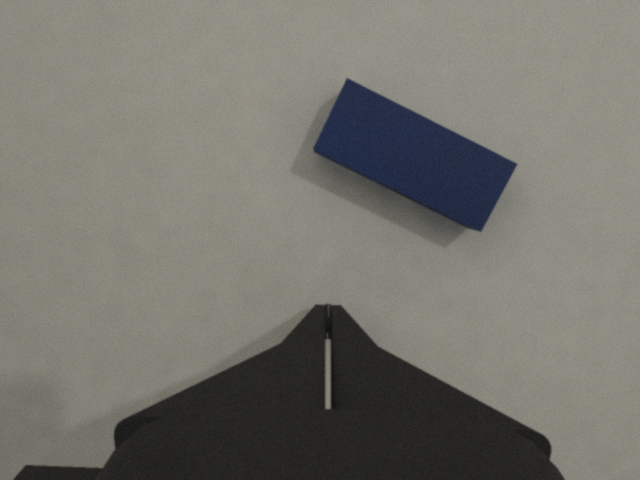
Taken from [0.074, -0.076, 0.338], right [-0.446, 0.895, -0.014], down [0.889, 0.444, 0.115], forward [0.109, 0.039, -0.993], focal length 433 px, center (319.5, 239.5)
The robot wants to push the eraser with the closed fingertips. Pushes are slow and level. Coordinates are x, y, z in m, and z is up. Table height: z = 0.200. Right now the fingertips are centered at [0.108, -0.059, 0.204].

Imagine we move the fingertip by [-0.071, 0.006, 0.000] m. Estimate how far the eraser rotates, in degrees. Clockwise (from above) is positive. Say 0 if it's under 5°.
-41
